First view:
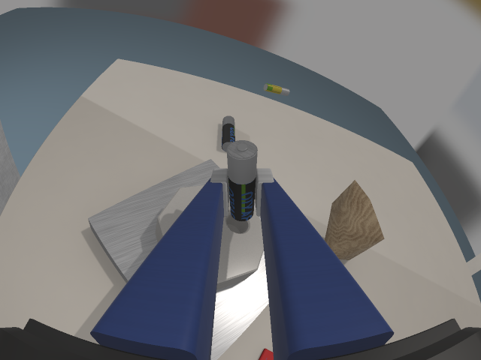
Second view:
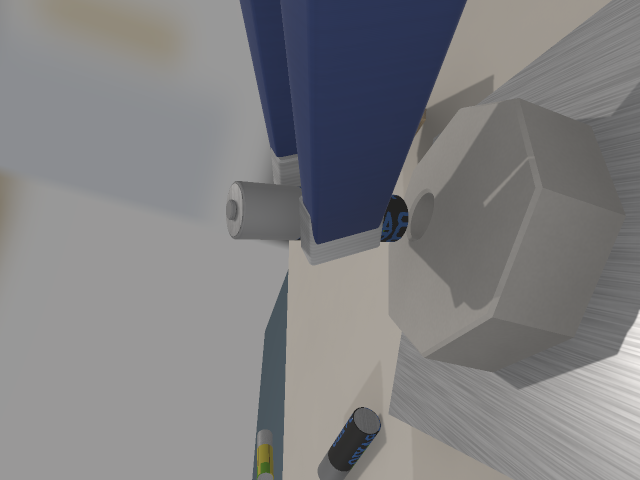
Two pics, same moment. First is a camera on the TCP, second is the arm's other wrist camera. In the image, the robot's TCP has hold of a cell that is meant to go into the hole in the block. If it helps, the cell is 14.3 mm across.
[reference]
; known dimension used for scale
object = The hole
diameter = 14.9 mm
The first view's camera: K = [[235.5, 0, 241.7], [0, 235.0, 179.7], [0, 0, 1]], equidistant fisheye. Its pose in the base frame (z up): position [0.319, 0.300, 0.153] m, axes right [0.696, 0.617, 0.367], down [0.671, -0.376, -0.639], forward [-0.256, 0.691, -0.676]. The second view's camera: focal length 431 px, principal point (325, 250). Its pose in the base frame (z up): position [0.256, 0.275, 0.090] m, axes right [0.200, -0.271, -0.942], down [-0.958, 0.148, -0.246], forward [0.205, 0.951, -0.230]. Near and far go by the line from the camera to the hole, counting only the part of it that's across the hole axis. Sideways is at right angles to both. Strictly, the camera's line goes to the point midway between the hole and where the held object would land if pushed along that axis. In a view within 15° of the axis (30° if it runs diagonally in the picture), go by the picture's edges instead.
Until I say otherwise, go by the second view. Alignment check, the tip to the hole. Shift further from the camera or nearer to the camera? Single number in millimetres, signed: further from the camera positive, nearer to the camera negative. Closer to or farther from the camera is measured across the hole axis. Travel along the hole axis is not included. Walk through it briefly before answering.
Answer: The second view: tip at (393, 218), hole at (419, 215)
The first view: tip at (242, 212), hole at (238, 222)
Let g be the gap along the axis, d the offset away from the second view's camera, and s the offset downward in the second view
s ≈ 3.0 mm
In the second view it looks 7.0 mm out along the axis: 0.91 g + 0.41 d - 0.01 s = 7.0
In the first view it looks -1.6 mm across the axis (right is positive): 0.54 d - 0.84 s = -1.6
Solving: g = 7.0 mm, d = 1.7 mm
=> -1.7

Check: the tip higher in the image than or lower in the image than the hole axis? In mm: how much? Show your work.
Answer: Tip at (393, 218), hole at (419, 215)
Gap along the axis ≈ 6.9 mm
Pushed straight in, it lands at (414, 224)
Its miss has a component of 10.0 px toward the bottom of the picture
Scale that way ≈ 3.31 px/mm
Offset = 10.0 / 3.31 = 3.0 mm
=> 3.0 mm lower

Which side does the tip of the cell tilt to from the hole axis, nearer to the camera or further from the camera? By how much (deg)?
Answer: 19 degrees further
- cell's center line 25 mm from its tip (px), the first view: (242, 185)
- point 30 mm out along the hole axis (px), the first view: (257, 194)
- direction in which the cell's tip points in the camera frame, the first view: [0.00, 0.68, 0.73]
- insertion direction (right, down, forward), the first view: [-0.37, 0.64, 0.68]
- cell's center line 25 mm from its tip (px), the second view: (322, 214)
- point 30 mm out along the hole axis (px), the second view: (325, 187)
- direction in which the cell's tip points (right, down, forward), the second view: [0.86, 0.00, 0.50]
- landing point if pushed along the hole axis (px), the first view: (238, 217)

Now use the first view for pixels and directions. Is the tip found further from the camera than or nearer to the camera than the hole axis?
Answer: further

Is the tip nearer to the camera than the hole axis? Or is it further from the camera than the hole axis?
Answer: further
